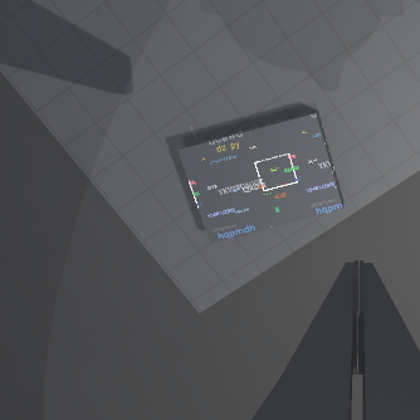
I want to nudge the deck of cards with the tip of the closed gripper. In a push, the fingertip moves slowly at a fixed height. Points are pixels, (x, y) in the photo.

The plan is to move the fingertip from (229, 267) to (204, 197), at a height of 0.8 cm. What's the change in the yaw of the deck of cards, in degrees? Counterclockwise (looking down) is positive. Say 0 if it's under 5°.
-31
